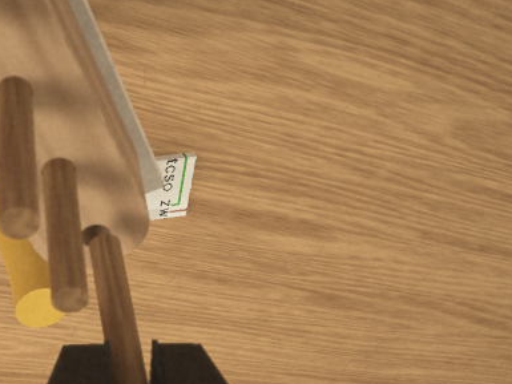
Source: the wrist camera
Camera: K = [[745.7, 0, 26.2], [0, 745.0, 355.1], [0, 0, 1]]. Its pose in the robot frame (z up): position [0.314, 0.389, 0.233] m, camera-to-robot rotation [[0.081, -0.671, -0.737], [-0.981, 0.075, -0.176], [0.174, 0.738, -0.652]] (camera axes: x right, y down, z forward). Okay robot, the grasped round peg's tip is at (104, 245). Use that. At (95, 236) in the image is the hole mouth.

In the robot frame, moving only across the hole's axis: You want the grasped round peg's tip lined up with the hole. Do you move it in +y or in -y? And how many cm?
0.04 cm +y
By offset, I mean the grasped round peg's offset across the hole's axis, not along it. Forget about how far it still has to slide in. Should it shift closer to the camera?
No
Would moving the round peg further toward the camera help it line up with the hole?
No
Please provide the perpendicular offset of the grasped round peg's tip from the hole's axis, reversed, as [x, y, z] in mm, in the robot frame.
[-4.1, 0.4, -0.4]
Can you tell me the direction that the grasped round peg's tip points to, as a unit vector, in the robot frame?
[0.11, -0.09, -0.99]
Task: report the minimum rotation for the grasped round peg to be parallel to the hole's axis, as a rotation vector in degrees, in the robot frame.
[-2, 2, 0]
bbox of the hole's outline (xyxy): [79, 224, 111, 247]
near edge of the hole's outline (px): (93, 224)
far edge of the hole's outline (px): (96, 247)
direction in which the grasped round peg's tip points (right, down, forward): [-0.07, -0.81, 0.58]
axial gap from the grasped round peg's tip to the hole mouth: 0.67 cm
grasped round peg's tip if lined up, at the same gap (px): (98, 260)
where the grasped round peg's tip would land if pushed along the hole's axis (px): (101, 220)
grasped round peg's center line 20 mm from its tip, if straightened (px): (115, 328)
